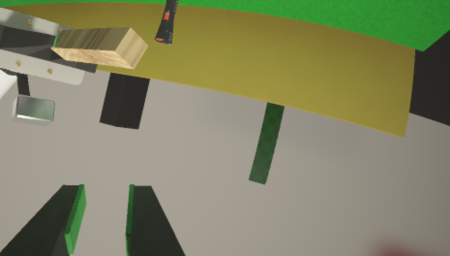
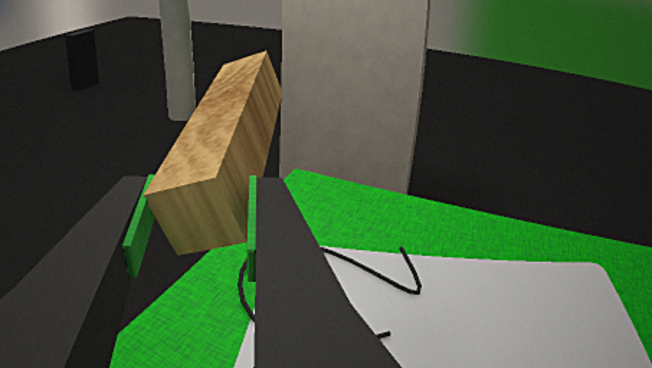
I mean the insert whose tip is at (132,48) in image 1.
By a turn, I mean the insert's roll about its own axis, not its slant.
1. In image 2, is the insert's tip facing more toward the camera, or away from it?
away

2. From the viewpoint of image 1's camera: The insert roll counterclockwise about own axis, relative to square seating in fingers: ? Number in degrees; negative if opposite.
-20.5

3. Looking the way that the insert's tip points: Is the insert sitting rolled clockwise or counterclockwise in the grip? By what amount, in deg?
counterclockwise, 20.5°

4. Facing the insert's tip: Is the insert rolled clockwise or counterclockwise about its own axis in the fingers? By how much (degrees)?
clockwise, 20.5°
